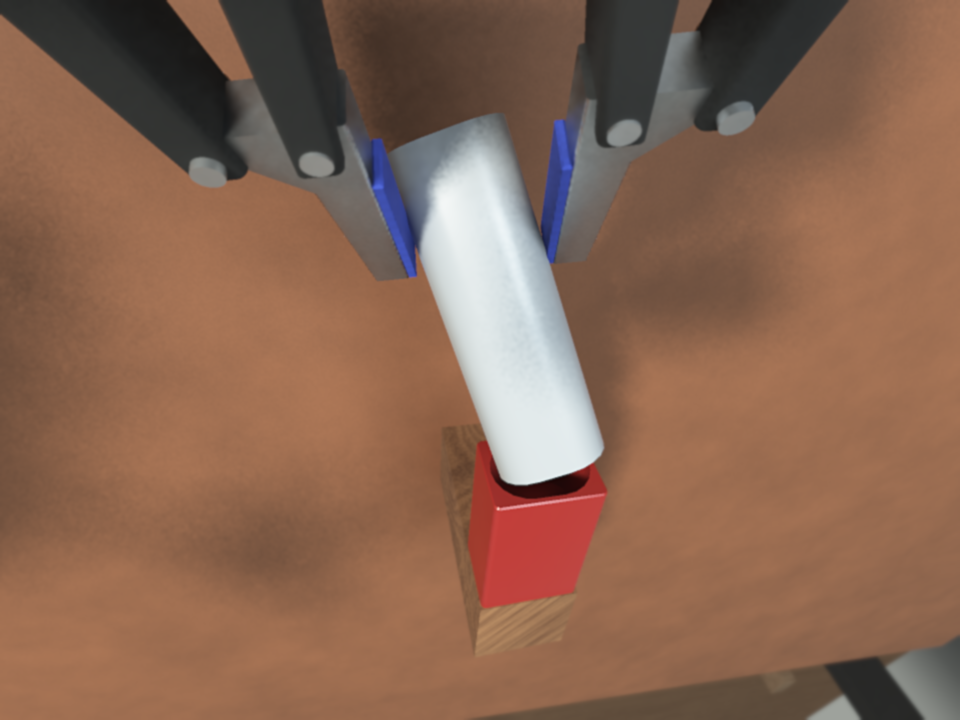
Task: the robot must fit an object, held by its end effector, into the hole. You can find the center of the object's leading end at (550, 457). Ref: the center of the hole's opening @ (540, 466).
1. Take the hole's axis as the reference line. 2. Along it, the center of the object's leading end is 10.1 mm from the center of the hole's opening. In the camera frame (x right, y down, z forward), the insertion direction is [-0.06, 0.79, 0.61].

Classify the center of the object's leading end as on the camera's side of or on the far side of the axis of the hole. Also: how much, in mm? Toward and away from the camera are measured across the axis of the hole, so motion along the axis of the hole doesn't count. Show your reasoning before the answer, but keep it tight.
Tip at (550, 457), hole at (540, 466)
Gap along the axis ≈ 10.1 mm
Pushed straight in, it lands at (544, 484)
Its miss has a component of 16.3 px towards the camera
Scale that way ≈ 2.97 px/mm
Offset = 16.3 / 2.97 = 5.5 mm
Answer: 5.5 mm to the camera's side
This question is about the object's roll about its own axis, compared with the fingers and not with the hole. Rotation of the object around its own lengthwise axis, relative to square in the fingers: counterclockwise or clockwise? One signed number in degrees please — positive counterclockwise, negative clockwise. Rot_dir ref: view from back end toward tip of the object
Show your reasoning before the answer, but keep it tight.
Across its tip, its midline runs from (499, 472) to (602, 441)
Square in the fingers, that would run from (500, 473) to (601, 441)
So it's rolled about 1° clockwise
Answer: -1
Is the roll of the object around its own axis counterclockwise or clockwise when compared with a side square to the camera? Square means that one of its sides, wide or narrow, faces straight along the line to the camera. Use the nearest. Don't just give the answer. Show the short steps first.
Across its tip, its midline runs from (499, 472) to (602, 441)
Square to the camera, that would run from (500, 473) to (601, 441)
So it's rolled about 2° clockwise
Answer: Clockwise
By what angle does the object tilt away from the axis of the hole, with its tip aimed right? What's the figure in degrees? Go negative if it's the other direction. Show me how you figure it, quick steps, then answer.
Tip at (550, 457)
50 mm back along its center line: (484, 259)
If it were straight, that would be at (591, 273)
The difference has a component of 113.6 px left
At about 4.98 px/mm, that's 113.6 / 4.98 = 22.8 mm
Its back end leans asin(22.8 / 50) = 27° that way, so its tip points right
Answer: 27
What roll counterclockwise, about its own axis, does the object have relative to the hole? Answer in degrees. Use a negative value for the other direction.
-10
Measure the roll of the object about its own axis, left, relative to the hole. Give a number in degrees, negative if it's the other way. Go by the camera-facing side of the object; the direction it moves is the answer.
10
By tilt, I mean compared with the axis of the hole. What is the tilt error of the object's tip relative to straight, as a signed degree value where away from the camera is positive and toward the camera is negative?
-16°
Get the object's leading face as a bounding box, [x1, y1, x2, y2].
[499, 433, 603, 484]
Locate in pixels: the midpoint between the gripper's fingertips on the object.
(479, 251)
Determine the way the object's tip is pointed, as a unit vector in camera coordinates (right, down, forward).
[0.32, 0.91, 0.26]
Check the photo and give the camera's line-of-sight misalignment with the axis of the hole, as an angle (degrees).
42
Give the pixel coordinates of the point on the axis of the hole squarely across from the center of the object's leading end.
(545, 439)
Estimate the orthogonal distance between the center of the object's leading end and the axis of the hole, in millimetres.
5.9
